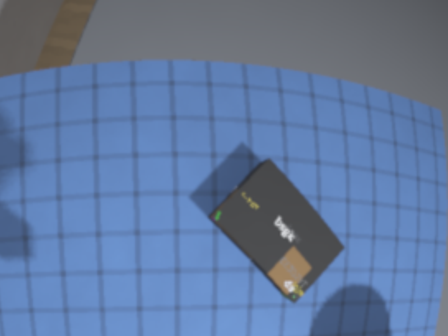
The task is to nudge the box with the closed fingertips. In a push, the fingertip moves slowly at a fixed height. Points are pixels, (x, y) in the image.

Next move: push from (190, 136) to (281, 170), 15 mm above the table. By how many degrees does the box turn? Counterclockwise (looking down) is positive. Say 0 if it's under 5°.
-26
